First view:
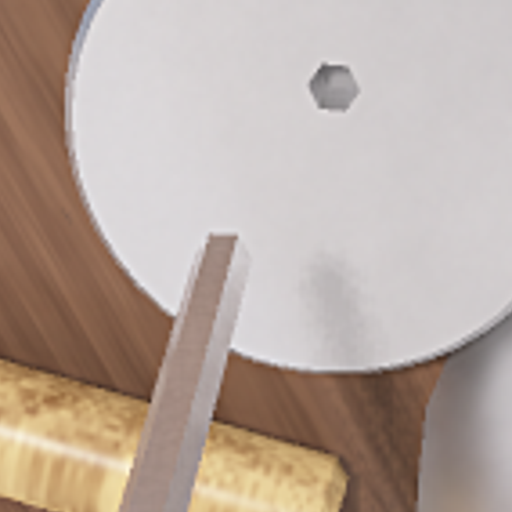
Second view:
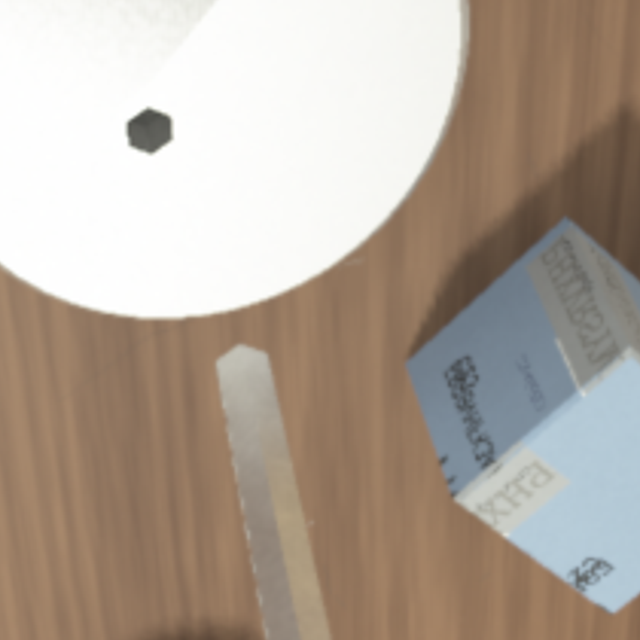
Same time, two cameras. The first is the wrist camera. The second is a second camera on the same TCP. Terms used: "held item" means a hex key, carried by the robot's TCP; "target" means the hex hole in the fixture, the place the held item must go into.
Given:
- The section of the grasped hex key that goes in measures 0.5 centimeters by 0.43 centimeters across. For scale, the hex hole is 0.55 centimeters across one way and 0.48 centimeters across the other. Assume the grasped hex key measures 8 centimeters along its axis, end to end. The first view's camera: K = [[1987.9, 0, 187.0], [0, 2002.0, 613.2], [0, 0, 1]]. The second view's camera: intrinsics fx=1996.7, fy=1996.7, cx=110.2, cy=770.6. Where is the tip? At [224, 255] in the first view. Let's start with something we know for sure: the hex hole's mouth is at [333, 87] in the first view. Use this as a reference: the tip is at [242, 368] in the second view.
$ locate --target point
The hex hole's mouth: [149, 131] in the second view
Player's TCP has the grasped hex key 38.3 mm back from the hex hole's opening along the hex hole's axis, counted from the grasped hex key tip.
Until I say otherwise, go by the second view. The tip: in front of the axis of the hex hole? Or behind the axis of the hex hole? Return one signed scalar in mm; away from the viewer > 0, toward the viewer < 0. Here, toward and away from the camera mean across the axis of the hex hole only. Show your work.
The second view: tip at [242, 368], hex hole at [149, 131]
The first view: tip at [224, 255], hex hole at [333, 87]
Let g be the gap along the axis, d the offset away from the second view's camera, and s the offset to the right in the second view
s ≈ 3.1 mm
In the second view it looks 20.5 mm out along the axis: 0.48 g + 0.88 d - 0.01 s = 20.5
In the first view it looks 16.3 mm out along the axis: 0.4 g - 0.55 d + 0.73 s = 16.3
Solving: g = 38.4 mm, d = 2.4 mm
Answer: +2.4
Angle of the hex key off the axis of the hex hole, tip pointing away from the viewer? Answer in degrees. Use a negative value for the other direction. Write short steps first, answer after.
Tip at [242, 368]
30 mm back along its center line: [286, 584]
If it were straight, that would be at [301, 599]
The difference has a component of 17.6 px toward the viewer
At about 10.05 px/mm, that's 17.6 / 10.05 = 1.8 mm
Its back end leans asin(1.8 / 30) = 3° that way, so its tip points away from the viewer
Answer: +3
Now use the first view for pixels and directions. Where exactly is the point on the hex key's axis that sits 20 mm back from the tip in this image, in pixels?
[189, 378]
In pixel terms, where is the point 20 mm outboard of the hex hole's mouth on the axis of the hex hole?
[302, 171]
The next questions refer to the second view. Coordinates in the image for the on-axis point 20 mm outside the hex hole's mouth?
[174, 239]
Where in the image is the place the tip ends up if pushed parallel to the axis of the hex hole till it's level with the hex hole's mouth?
[185, 144]
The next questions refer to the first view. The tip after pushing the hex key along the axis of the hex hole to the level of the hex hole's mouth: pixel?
[295, 84]
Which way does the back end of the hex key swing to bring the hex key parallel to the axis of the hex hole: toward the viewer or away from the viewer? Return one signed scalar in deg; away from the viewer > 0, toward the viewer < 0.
-1
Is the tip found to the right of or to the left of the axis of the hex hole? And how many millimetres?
3.7 mm left
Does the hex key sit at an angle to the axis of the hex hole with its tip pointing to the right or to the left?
Left
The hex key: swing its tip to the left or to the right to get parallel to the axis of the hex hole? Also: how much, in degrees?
4 degrees right
